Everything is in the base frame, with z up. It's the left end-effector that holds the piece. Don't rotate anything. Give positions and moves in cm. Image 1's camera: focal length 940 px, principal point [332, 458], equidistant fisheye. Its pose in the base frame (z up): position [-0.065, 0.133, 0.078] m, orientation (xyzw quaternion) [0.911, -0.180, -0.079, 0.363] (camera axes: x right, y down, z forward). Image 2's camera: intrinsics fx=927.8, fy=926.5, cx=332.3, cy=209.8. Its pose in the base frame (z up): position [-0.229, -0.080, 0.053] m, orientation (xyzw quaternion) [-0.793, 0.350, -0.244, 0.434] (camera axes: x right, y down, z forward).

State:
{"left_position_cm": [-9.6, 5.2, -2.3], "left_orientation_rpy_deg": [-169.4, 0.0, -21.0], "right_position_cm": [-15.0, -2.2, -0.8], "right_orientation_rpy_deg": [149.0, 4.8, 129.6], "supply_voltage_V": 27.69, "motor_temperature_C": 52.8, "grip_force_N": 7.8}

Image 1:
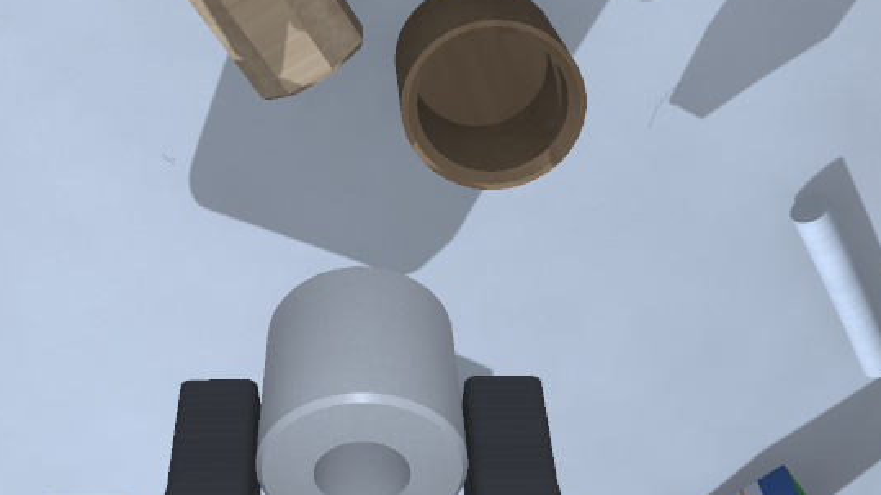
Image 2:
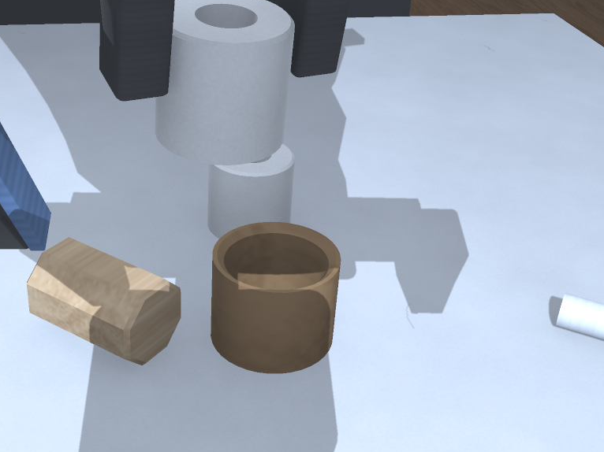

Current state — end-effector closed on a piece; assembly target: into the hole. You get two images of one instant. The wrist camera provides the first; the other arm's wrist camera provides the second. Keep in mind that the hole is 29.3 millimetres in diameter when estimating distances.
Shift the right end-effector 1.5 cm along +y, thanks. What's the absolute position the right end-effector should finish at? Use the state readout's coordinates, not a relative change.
[-15.0, -0.7, -0.8]

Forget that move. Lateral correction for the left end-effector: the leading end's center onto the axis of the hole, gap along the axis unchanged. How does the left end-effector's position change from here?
[3.1, 0.7, 0.0]
